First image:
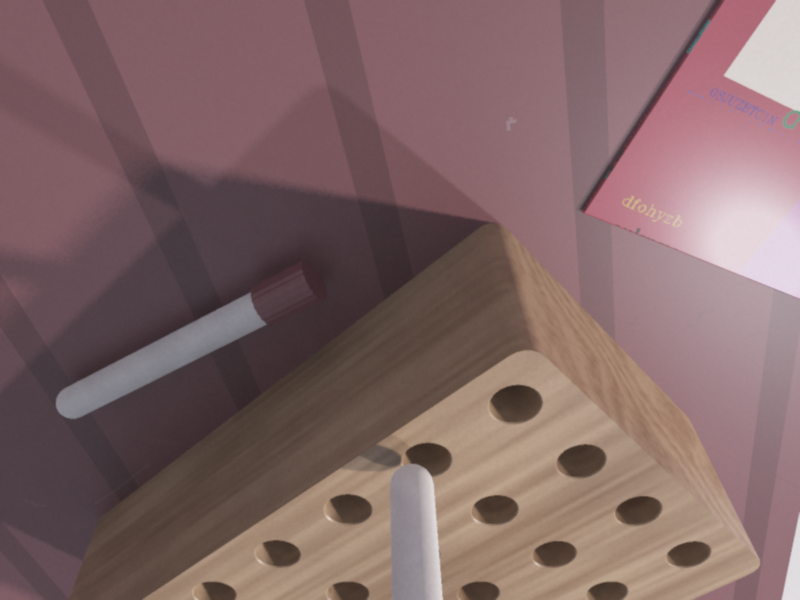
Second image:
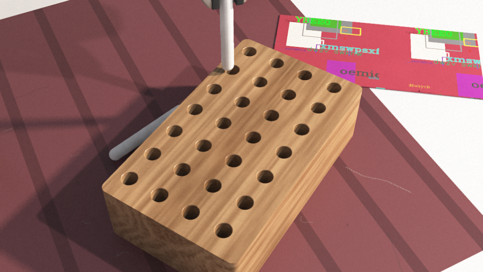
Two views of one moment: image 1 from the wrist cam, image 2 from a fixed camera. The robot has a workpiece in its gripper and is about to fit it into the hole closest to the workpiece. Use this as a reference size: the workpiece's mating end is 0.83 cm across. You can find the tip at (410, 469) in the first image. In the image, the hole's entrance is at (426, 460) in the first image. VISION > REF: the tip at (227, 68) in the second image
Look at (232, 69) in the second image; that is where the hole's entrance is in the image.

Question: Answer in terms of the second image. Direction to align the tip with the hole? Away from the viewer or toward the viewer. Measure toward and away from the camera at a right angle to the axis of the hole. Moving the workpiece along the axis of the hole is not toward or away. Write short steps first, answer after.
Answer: The second image: tip at (227, 68), hole at (232, 69)
The first image: tip at (410, 469), hole at (426, 460)
Let g be the gap along the axis, d the offset away from the second image's camera, and s the offset to the right in the second image
s ≈ -3.0 mm
In the second image it looks 0.5 mm out along the axis: 0.73 g + 0.68 d = 0.5
In the first image it looks 1.5 mm out along the axis: 0.75 g - 0.63 d + 0.2 s = 1.5
Solving: g = 1.8 mm, d = -1.2 mm
Answer: Away

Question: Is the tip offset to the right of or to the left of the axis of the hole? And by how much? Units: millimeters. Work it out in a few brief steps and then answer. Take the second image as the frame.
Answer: Tip at (227, 68), hole at (232, 69)
Gap along the axis ≈ 1.8 mm
Pushed straight in, it lands at (227, 70)
Its miss has a component of 4.5 px to the left
Scale that way ≈ 1.49 px/mm
Offset = 4.5 / 1.49 = 3.0 mm
Answer: Left, 3.0 mm
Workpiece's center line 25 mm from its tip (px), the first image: (416, 586)
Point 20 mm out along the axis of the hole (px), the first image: (433, 549)
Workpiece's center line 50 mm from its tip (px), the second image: (226, 8)
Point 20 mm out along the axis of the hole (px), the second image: (231, 47)
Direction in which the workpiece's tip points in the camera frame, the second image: [0.00, 0.65, 0.76]
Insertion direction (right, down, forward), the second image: [0.00, 0.66, 0.76]
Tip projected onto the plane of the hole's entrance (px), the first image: (410, 462)

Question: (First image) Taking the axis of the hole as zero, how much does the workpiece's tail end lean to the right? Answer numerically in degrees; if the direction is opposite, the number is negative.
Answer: 0
